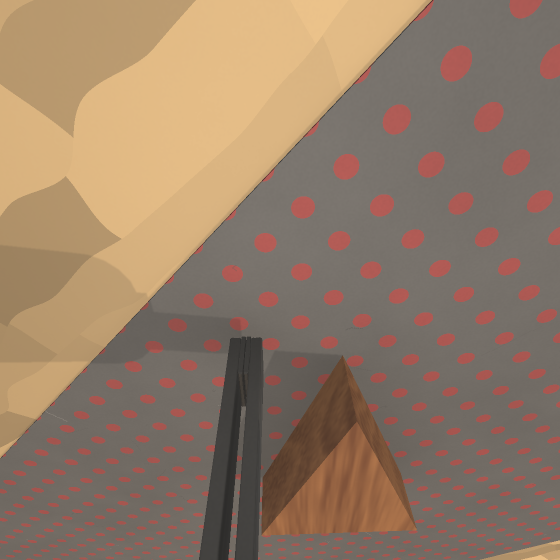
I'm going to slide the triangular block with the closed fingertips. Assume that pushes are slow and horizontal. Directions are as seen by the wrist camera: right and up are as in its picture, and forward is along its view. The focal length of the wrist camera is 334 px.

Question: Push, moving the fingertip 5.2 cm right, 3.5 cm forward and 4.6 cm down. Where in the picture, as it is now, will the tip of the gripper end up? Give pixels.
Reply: (371, 439)

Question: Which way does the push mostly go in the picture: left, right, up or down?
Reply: right

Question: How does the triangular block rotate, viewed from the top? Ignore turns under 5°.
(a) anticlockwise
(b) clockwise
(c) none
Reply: b

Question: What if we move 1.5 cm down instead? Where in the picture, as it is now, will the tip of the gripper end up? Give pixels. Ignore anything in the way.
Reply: (247, 398)

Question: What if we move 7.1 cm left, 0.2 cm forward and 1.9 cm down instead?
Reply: (41, 407)
